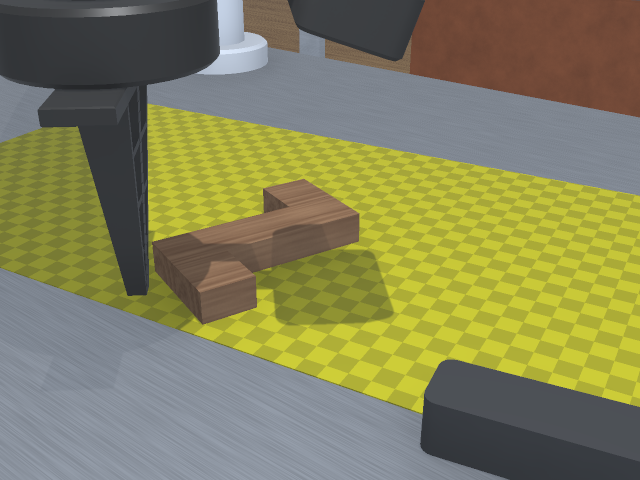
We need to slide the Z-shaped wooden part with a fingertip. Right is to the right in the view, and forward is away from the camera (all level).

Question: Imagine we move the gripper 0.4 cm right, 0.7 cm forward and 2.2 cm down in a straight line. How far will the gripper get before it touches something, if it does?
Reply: About 1.2 cm
